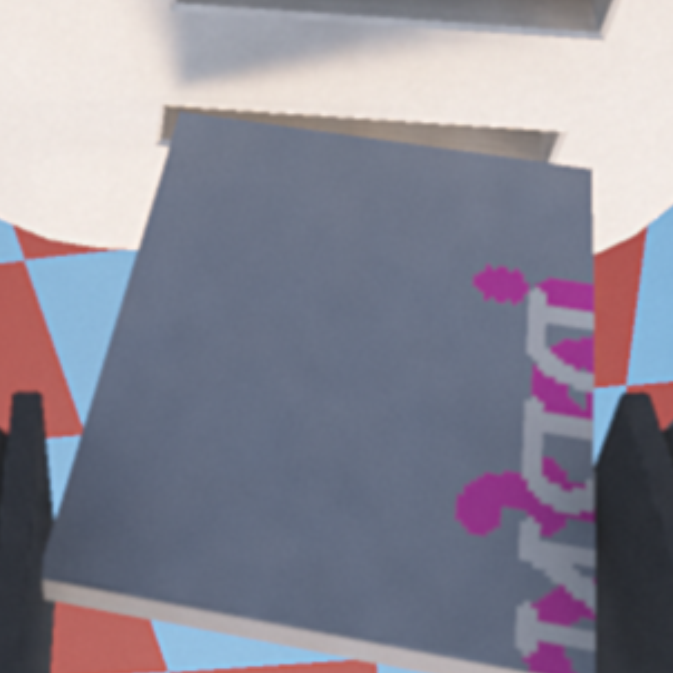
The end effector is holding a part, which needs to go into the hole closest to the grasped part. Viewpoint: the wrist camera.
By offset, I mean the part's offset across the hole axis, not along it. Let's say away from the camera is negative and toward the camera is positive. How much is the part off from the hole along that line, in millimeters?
+2.6 mm
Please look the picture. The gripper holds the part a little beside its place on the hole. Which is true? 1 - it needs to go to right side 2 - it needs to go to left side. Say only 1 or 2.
2
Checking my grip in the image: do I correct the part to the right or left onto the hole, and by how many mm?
Left, 1.1 mm
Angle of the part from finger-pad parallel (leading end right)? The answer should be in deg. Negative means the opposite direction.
11.8
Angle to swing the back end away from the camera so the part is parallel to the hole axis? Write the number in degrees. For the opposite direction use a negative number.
2.9
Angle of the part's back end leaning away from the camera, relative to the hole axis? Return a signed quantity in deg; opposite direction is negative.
-2.9
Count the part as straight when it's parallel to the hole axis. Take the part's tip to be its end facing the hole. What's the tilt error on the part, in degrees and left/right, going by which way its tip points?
11.3° right
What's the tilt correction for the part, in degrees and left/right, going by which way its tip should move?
11.3° left
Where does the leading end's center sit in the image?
(380, 150)
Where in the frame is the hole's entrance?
(360, 138)
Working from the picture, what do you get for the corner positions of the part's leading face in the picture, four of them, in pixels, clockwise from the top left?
(180, 109), (593, 166), (584, 192), (179, 135)
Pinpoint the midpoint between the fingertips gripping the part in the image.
(318, 478)
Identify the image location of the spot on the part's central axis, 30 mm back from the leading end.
(312, 599)
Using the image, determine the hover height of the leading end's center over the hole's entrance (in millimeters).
4.1 mm
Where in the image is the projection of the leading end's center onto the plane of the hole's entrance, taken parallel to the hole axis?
(373, 104)
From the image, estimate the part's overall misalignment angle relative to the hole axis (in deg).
11.7°
